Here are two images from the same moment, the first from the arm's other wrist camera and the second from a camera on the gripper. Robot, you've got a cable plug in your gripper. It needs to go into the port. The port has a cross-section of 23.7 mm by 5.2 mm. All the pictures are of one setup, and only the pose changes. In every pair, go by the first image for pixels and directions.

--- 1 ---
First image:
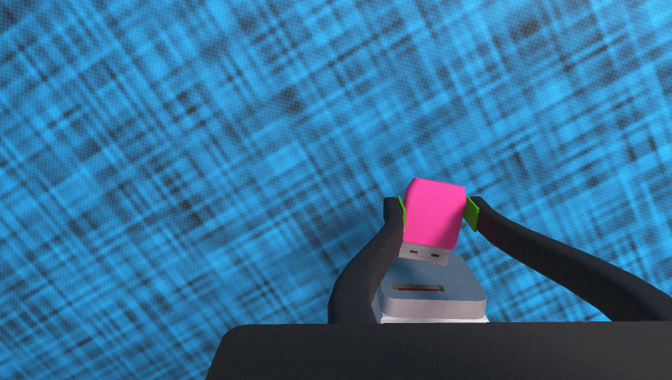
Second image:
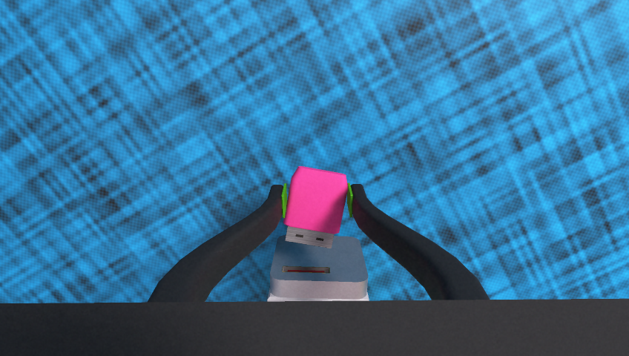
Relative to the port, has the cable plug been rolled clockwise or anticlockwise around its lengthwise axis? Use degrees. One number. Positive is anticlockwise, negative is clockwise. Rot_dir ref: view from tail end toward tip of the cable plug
2

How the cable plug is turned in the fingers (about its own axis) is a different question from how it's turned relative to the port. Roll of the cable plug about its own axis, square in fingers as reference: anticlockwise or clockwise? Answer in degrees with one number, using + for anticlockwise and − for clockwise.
3
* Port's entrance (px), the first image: (418, 287)

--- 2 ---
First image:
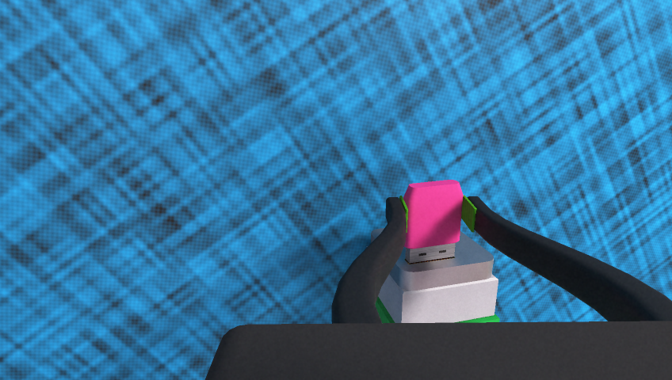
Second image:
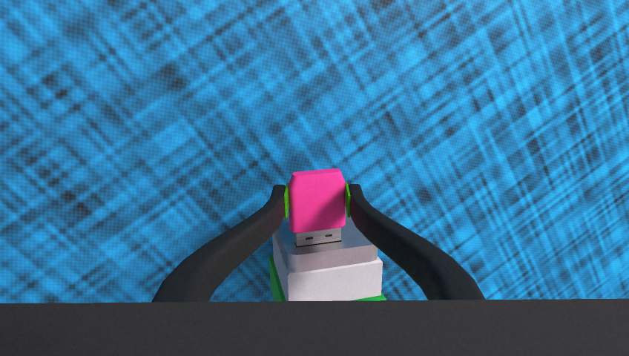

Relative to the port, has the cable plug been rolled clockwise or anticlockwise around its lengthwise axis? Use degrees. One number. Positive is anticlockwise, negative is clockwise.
0

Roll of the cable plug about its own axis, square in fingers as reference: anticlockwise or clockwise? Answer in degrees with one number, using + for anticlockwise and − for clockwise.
15
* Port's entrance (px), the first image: (429, 258)

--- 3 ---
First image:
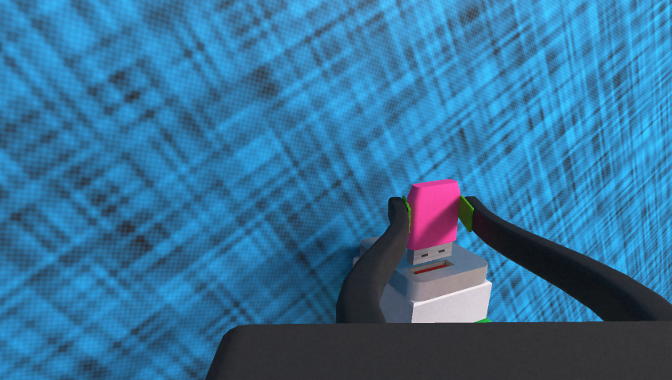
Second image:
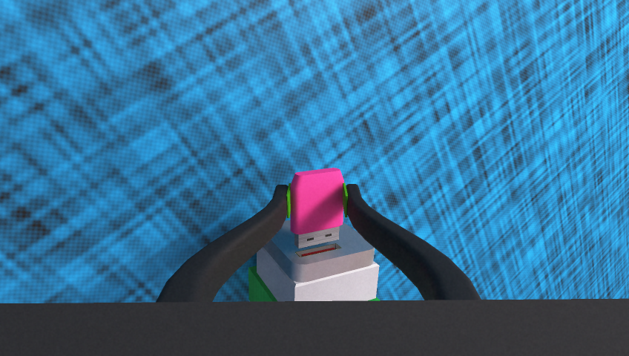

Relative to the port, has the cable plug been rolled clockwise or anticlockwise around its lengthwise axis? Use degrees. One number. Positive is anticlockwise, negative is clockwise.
0

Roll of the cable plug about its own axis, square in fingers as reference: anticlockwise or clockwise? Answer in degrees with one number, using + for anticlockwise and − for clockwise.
29
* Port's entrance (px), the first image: (431, 266)
